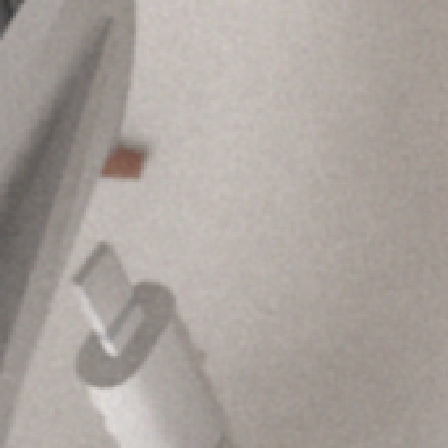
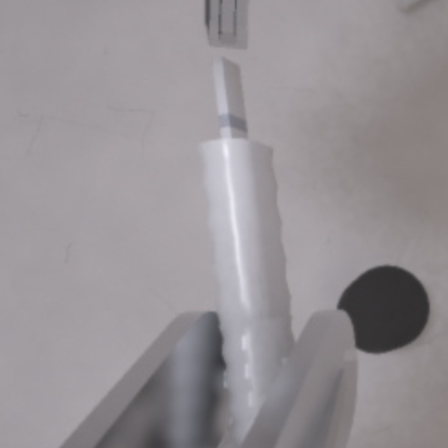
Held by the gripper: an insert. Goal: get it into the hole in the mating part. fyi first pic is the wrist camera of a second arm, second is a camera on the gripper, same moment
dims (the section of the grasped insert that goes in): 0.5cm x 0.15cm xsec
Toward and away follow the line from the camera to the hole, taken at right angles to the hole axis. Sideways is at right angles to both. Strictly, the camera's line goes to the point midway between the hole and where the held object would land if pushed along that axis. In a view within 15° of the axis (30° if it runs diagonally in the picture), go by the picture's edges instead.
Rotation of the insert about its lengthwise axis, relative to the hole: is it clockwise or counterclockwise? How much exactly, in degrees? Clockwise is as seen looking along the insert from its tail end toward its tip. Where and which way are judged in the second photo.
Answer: Counterclockwise, 27°

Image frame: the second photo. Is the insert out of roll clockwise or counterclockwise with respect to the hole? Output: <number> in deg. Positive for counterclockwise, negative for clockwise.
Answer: +27

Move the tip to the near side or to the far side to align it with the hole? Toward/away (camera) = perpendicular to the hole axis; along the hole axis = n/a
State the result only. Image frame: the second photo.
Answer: Far side

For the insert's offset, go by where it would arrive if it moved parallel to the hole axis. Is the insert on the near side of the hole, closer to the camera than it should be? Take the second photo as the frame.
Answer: Yes

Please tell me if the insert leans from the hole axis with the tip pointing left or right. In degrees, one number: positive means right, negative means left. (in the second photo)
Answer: -8

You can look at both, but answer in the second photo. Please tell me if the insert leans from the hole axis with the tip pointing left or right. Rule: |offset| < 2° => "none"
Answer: Left

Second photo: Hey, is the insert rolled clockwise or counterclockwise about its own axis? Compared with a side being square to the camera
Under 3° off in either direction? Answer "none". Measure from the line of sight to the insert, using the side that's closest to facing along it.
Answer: Counterclockwise
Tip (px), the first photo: [90, 262]
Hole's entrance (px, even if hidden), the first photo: [94, 123]
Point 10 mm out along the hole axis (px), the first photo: [110, 186]
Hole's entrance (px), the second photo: [227, 38]
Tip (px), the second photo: [225, 62]
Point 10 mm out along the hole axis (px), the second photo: [225, 103]
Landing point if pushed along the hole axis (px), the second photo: [227, 11]
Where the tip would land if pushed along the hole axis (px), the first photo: [77, 215]

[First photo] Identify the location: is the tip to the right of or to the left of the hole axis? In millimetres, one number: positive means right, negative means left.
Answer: -4

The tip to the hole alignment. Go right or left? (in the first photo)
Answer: Right
